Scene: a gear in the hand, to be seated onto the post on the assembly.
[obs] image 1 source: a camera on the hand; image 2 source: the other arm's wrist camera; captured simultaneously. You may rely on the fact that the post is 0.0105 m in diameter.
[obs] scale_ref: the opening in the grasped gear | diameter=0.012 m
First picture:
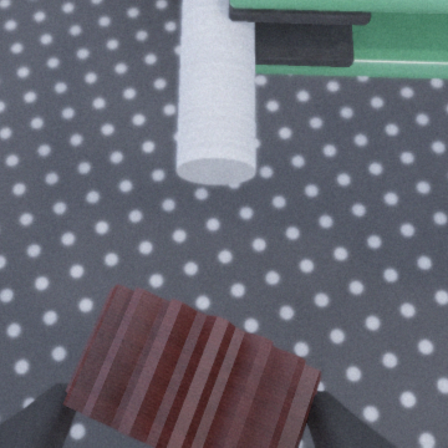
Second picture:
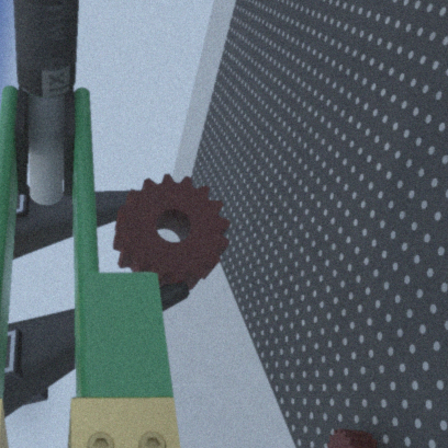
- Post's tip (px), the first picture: (216, 172)
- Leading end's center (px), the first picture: (214, 332)
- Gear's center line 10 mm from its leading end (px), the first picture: (192, 389)
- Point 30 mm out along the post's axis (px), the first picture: (212, 417)
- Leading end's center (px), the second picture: (173, 225)
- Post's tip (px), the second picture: (46, 193)
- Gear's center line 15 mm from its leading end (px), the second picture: (166, 239)
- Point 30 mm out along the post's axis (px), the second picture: (46, 251)
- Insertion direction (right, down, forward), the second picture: [0.05, -0.67, -0.74]
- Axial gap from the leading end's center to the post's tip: 13.7 mm
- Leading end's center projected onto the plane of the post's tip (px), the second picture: (180, 197)
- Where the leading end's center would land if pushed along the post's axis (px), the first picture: (215, 254)
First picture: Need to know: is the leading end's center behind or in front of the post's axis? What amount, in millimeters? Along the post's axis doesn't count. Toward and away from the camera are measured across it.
Behind, 43.3 mm
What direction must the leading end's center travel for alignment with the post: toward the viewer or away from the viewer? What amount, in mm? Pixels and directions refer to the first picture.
Toward, 43.3 mm
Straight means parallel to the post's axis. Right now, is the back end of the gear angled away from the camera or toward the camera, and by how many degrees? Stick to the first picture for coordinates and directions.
Away from the camera, 2 degrees
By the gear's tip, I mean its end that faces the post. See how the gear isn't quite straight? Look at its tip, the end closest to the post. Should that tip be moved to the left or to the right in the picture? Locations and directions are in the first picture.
Left
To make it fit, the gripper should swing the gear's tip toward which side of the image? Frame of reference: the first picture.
Left
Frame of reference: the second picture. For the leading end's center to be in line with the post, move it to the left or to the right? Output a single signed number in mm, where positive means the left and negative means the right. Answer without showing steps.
43.0
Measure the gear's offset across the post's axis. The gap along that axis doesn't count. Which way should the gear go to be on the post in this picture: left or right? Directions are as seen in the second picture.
left
